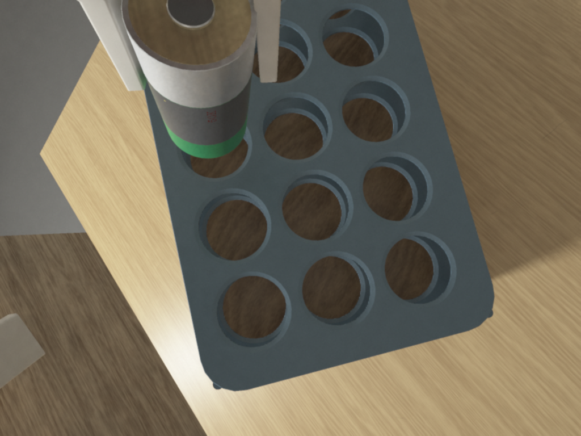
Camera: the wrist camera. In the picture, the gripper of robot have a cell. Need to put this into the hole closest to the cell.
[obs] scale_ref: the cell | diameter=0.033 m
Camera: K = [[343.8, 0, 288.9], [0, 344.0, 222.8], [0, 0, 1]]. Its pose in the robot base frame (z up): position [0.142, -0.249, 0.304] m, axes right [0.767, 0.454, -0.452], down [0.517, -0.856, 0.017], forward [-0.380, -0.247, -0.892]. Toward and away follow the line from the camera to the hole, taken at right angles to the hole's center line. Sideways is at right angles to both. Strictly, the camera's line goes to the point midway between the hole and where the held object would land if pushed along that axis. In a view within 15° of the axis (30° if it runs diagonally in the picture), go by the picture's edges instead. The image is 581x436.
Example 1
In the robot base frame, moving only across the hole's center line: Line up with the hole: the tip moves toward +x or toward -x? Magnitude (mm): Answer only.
1 mm -x
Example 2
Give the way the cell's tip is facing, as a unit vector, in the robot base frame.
[-0.41, -0.46, -0.79]
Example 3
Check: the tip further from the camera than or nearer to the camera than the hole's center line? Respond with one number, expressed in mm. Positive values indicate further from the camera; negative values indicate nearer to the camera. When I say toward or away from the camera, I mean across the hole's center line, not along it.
0
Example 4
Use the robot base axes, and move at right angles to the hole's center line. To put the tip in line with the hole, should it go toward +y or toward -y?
-y
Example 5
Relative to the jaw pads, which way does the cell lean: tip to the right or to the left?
left
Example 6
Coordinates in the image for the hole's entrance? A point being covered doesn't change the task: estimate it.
(214, 144)
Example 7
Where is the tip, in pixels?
(207, 121)
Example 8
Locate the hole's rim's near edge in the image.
(229, 174)
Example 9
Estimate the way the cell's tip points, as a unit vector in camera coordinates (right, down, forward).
[-0.17, 0.17, 0.97]
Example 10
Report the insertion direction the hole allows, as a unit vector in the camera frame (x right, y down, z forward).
[-0.04, 0.11, 0.99]
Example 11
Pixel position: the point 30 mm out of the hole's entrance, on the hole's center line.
(201, 120)
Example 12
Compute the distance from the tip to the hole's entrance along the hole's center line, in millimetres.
27
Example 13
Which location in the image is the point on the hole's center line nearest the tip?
(203, 123)
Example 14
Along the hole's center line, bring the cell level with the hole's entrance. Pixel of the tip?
(217, 143)
